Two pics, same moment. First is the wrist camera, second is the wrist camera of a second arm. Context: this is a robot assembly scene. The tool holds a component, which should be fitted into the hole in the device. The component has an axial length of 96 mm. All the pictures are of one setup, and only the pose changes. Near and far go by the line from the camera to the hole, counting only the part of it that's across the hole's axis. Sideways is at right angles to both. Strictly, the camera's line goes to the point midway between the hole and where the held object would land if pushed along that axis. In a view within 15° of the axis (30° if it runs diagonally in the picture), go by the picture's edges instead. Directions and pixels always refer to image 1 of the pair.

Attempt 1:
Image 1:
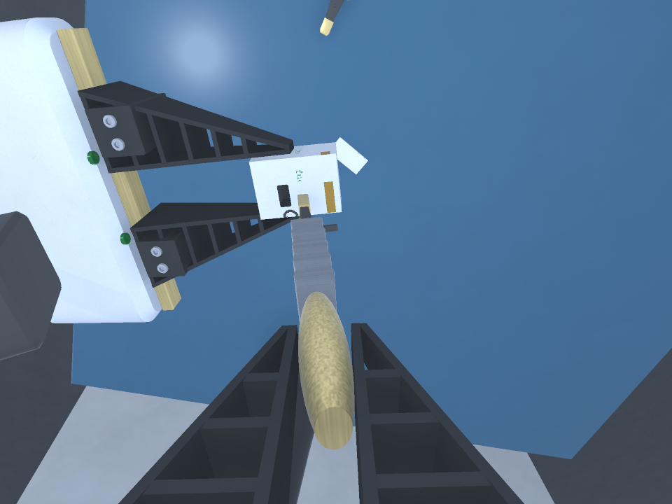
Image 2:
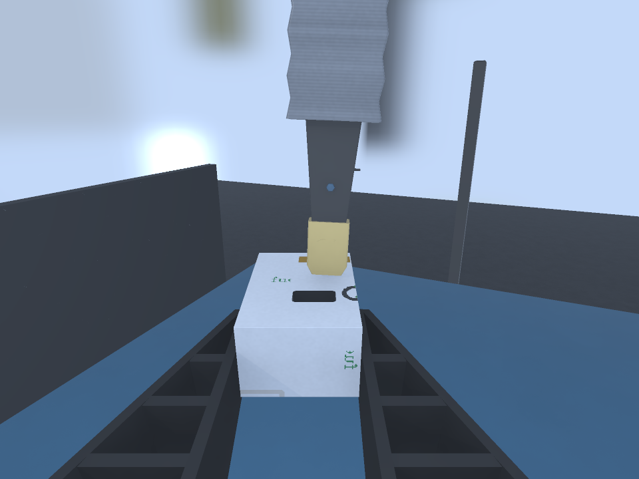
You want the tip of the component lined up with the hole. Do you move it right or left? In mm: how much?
Left, 7.4 mm

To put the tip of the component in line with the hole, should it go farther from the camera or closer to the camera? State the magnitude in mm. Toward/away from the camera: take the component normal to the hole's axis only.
Closer, 0.1 mm

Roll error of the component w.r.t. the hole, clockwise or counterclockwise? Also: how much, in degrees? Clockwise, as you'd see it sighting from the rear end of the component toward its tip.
Clockwise, 3°

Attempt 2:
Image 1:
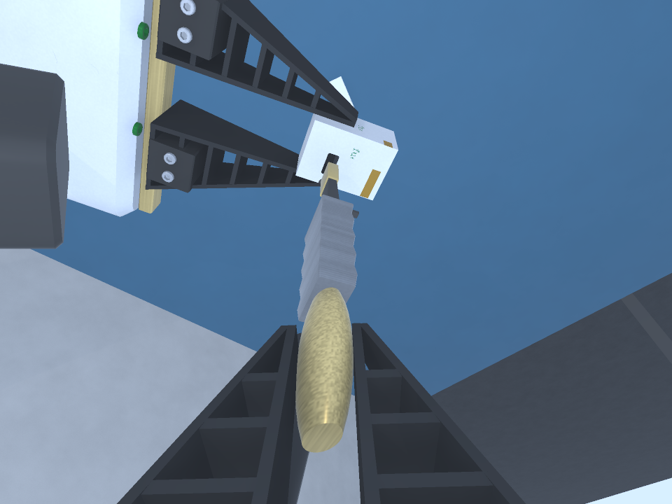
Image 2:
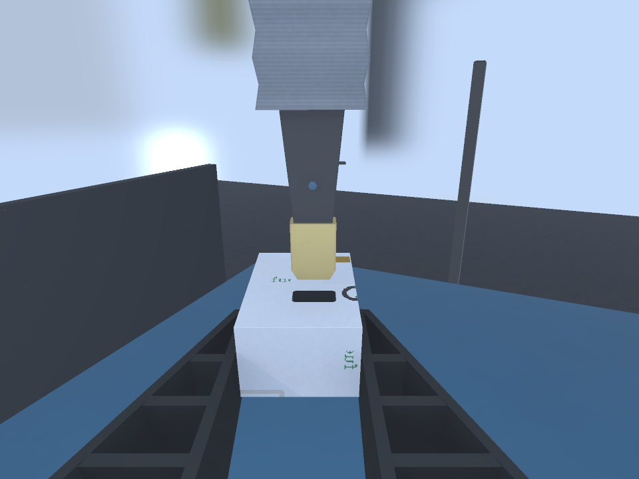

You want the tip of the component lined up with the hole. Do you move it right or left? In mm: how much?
Right, 0.1 mm

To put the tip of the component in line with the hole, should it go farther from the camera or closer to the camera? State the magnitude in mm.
Farther, 0.1 mm

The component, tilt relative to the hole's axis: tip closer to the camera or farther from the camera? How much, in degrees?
0°

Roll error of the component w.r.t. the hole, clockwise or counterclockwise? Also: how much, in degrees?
0°

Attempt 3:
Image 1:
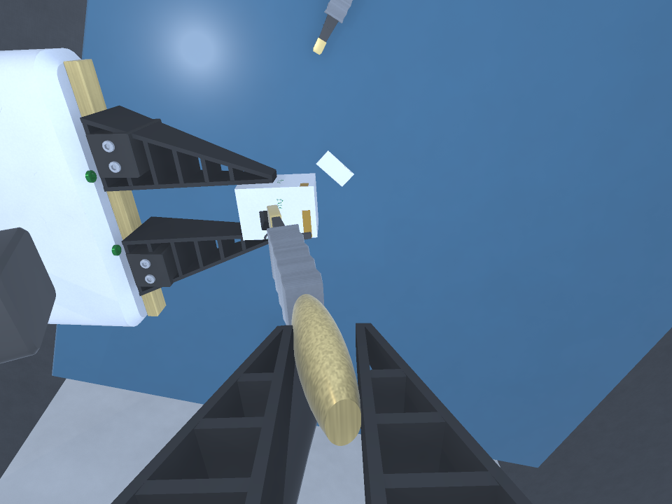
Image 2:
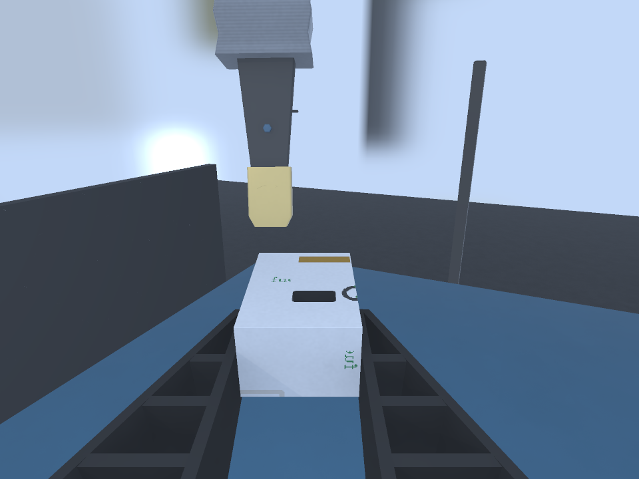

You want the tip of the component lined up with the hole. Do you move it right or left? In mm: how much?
Left, 1.7 mm

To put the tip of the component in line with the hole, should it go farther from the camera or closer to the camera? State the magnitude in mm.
Farther, 10.1 mm

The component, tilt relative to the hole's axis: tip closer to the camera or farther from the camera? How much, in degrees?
Farther, 6°

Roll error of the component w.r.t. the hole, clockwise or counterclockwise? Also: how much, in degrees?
0°
